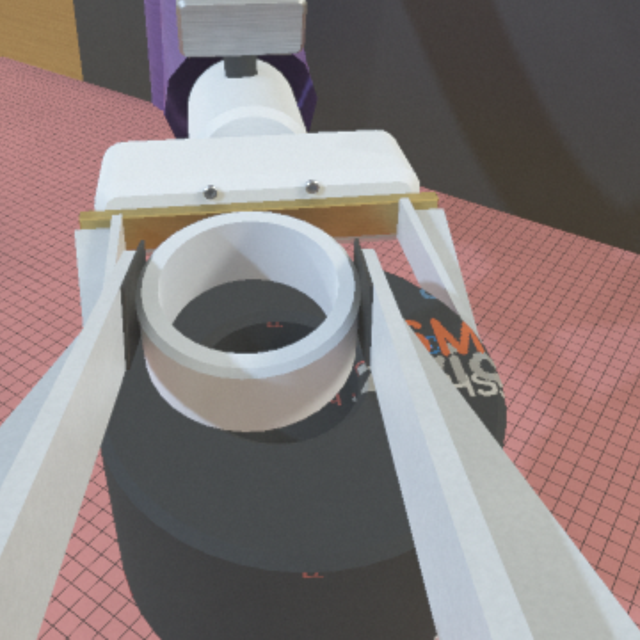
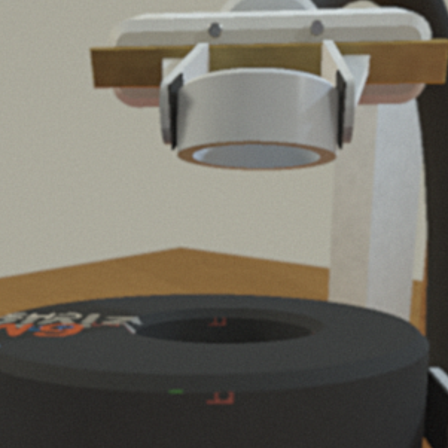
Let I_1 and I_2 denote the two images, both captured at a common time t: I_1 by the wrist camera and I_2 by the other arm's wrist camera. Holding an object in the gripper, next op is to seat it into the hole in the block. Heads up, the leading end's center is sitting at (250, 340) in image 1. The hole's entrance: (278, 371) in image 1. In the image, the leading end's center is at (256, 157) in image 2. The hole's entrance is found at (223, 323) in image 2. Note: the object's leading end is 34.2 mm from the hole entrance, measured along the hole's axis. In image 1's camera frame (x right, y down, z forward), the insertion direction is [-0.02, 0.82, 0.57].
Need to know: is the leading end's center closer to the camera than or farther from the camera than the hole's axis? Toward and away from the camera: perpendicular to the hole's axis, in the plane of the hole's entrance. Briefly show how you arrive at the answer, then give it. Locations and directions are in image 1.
Image 1: leading end at (250, 340), hole at (278, 371)
Image 2: leading end at (256, 157), hole at (223, 323)
Let g be the gap along the axis, d the offset away from image 1's camera, and s the offset to the right in image 1
s ≈ -5.4 mm
In image 1 it looks 5.3 mm out along the axis: 0.69 g + 0.73 d + 0.02 s = 5.3
In image 2 it looks 38.0 mm out along the axis: 0.98 g - 0.18 d + 0.01 s = 38.0
Solving: g = 34.2 mm, d = -25.0 mm
Final answer: closer
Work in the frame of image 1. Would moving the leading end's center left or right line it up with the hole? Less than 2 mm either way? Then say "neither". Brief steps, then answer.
Leading end at (250, 340), hole at (278, 371)
Gap along the axis ≈ 34.2 mm
Pushed straight in, it lands at (253, 465)
Its miss has a component of 25.5 px left
Scale that way ≈ 4.75 px/mm
Offset = 25.5 / 4.75 = 5.4 mm
Final answer: right
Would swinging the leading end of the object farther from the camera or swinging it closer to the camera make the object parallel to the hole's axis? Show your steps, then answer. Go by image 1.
If it were straight, the object would be seen about 46° from end-on
It's seen about 39° from end-on
Its tail end leans 46 - 39 = 7° closer to the camera, so its leading end points farther from the camera
Final answer: closer
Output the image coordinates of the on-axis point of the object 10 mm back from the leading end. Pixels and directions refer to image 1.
(249, 301)
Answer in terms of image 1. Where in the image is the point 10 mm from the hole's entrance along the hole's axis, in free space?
(278, 339)
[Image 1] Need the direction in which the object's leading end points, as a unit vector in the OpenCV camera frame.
[-0.01, 0.75, 0.66]
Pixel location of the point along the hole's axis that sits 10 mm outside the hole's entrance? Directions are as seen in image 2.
(223, 274)
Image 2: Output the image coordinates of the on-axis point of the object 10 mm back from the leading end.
(257, 112)
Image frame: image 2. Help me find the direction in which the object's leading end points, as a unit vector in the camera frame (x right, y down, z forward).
[-0.02, 1.00, 0.08]
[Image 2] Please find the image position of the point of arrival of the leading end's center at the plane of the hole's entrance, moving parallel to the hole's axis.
(254, 305)
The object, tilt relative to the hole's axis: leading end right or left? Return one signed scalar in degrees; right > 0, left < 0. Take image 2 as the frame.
-1
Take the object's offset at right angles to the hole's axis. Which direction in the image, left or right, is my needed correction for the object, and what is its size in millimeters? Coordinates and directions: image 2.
Left, 6.7 mm
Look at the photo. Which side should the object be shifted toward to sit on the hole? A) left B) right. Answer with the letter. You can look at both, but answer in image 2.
A
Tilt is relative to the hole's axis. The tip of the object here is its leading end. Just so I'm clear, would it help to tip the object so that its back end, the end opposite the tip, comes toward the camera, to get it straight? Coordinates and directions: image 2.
Yes
